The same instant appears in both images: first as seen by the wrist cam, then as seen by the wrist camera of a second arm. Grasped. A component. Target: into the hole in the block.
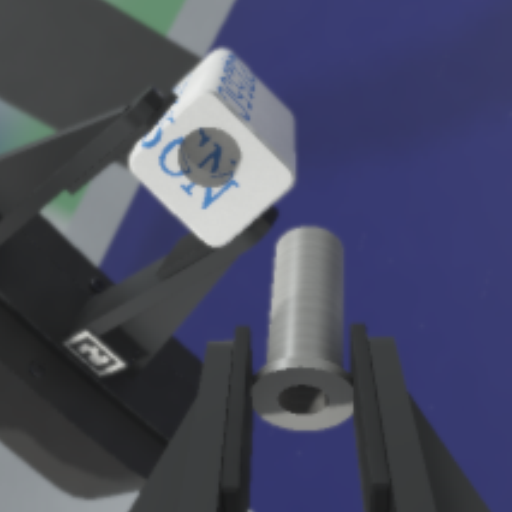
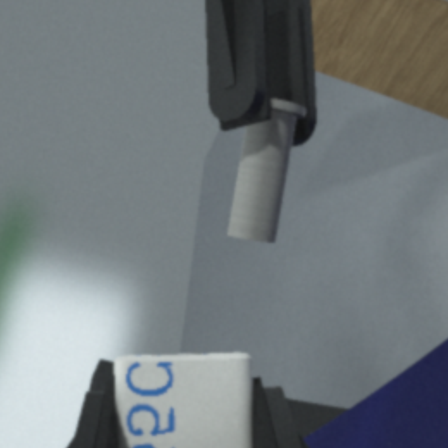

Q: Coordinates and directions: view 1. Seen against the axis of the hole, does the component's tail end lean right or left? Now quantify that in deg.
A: left, 1 degree

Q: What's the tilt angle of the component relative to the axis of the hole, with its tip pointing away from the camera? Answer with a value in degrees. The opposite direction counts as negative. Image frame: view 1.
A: -18

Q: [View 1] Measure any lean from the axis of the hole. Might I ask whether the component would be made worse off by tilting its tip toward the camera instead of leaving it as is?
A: Yes

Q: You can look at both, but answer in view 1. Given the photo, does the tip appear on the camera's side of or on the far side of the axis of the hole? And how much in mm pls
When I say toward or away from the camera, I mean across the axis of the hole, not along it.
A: far side, 6 mm

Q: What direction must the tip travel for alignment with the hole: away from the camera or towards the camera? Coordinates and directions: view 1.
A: towards
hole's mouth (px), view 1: [209, 157]
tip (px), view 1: [310, 251]
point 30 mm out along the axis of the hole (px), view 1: [194, 212]
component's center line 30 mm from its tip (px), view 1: [304, 382]
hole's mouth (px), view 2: [172, 355]
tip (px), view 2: [251, 238]
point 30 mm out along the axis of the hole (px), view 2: [169, 224]
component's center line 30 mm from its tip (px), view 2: [271, 118]
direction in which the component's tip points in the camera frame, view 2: [-0.17, 0.99, -0.02]
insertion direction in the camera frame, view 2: [0.03, 0.96, -0.28]
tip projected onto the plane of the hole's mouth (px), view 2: [256, 351]
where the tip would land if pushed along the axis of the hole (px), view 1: [306, 196]
